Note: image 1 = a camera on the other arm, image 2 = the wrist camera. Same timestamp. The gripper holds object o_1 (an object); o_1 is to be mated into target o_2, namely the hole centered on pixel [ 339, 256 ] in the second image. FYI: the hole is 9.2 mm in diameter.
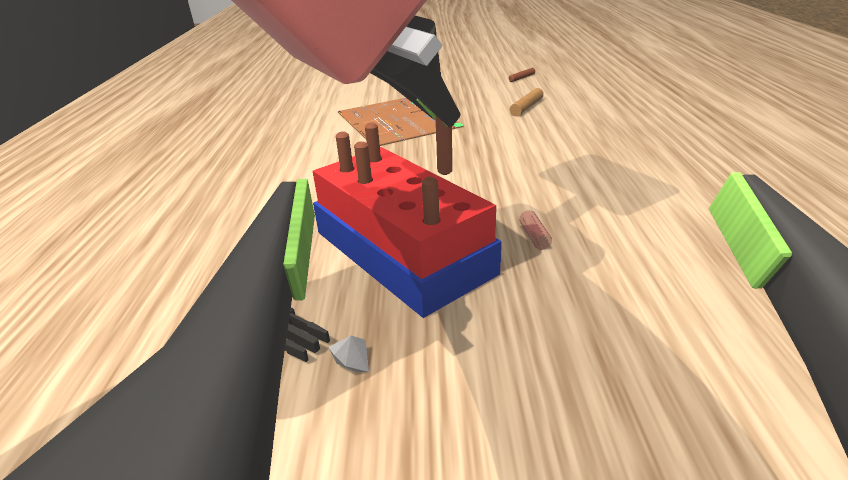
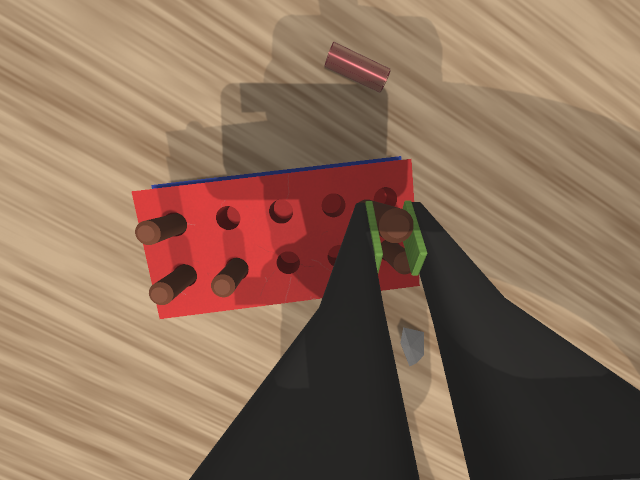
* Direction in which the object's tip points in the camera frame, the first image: [0.05, 0.83, 0.55]
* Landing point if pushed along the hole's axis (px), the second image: (358, 207)
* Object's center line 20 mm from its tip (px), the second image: (378, 216)
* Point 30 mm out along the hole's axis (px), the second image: (348, 277)
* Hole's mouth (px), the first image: (407, 205)
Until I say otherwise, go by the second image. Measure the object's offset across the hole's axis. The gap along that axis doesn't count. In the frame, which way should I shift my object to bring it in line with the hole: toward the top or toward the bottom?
bottom
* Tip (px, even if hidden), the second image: (365, 210)
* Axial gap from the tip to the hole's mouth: 16.3 mm
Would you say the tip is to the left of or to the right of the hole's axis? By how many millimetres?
7.4 mm right
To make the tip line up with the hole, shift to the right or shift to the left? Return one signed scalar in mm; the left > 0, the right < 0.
7.4
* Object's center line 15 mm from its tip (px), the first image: (444, 145)
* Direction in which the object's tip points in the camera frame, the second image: [-0.05, -0.18, 0.98]
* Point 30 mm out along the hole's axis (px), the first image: (403, 152)
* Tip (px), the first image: (445, 172)
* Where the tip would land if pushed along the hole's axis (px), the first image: (445, 200)
